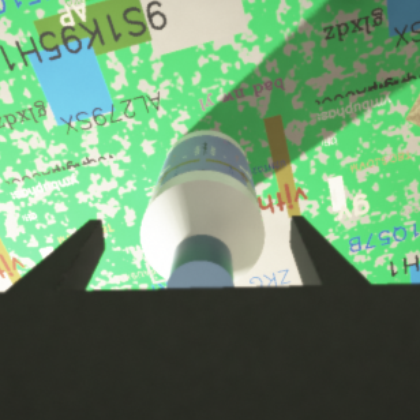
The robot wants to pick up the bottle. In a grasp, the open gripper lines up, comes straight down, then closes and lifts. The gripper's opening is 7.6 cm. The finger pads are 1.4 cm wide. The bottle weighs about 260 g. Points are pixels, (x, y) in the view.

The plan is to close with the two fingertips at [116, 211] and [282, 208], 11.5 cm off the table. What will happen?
It slips out as the fingers close.
